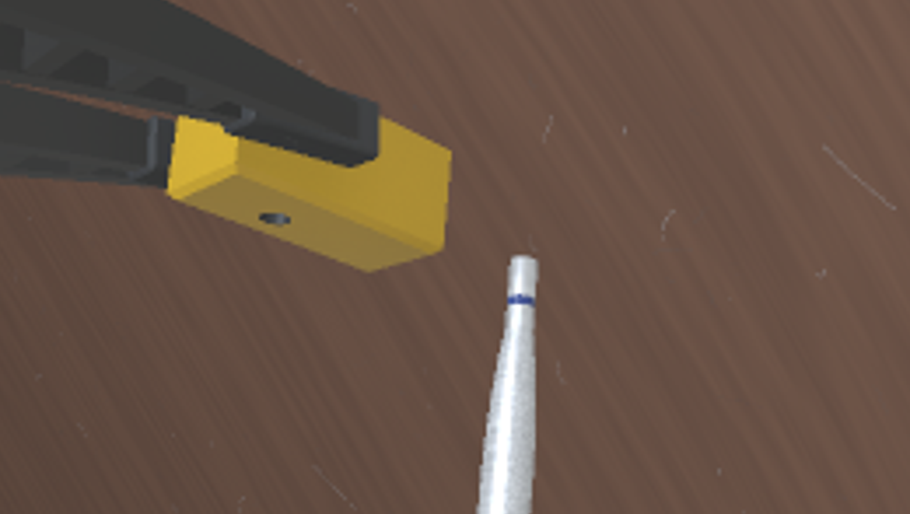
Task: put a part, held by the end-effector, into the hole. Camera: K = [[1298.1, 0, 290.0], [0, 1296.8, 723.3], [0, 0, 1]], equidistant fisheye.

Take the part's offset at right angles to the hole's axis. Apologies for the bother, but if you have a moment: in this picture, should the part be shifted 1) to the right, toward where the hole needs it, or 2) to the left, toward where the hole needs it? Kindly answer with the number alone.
2
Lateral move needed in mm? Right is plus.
-32.6 mm
